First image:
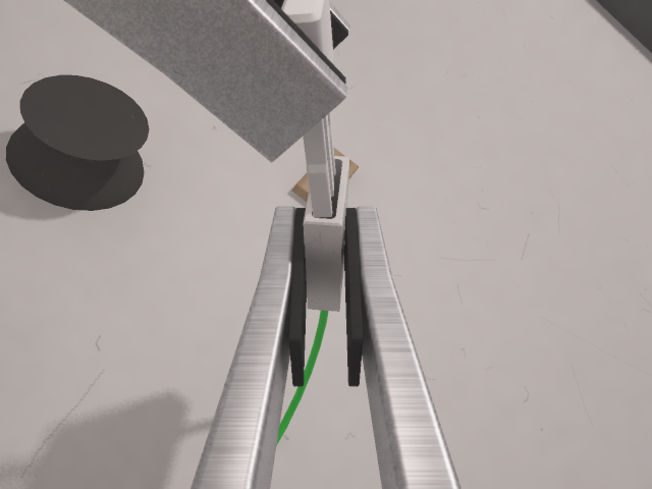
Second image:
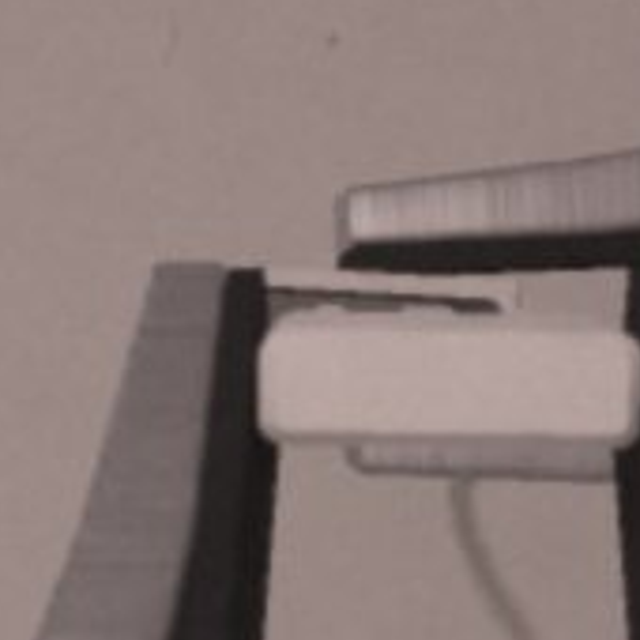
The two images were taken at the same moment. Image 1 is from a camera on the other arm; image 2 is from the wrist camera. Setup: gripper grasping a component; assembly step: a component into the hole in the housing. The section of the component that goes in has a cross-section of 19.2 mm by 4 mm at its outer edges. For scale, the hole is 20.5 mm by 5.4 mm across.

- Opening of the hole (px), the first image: (327, 186)
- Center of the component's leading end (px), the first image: (324, 193)
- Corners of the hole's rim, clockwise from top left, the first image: (320, 158), (342, 159), (335, 219), (311, 217)
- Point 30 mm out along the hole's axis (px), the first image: (327, 67)
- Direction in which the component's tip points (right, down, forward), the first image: [0.09, 0.75, 0.65]
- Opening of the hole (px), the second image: (377, 324)
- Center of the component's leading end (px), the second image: (425, 330)
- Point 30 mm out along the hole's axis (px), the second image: (436, 322)
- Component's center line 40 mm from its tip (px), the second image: (451, 386)
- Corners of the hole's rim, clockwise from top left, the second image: (252, 284), (502, 299), (499, 364), (249, 351)
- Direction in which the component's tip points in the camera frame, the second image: [-0.05, -0.09, 0.99]
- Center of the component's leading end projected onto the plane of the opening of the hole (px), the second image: (422, 330)
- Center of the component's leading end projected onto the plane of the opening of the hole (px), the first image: (325, 197)

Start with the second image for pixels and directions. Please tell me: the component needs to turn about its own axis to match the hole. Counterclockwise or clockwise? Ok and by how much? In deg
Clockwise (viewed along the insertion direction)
Clockwise, 3°

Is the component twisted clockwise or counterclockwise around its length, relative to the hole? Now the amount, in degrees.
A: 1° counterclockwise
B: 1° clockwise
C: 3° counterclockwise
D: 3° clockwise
C

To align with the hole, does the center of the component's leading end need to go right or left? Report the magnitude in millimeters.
Left, 4 mm

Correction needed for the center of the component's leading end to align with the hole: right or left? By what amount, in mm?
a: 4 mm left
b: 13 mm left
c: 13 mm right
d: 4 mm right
a

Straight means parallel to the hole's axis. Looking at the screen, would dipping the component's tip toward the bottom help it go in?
Yes

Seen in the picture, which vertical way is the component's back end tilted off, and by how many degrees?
Down, 5°

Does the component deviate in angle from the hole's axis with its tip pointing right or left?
Right

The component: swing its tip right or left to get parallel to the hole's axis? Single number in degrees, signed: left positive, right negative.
7

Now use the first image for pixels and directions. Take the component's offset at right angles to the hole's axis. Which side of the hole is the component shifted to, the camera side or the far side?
The camera side, 4 mm.

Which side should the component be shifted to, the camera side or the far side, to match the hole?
The far side, 4 mm.
